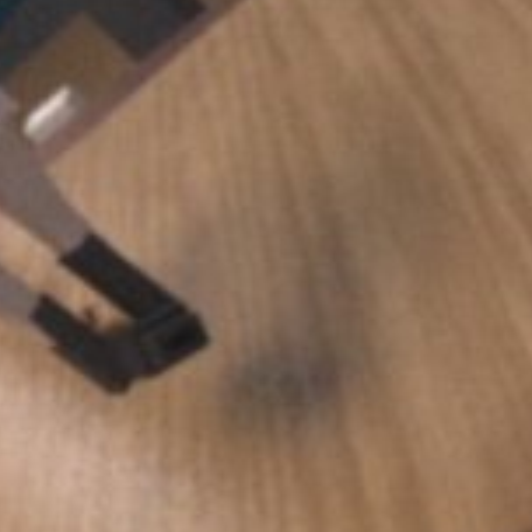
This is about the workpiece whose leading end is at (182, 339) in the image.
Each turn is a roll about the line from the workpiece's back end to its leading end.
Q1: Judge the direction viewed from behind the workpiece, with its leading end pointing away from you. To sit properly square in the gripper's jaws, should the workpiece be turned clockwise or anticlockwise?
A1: clockwise
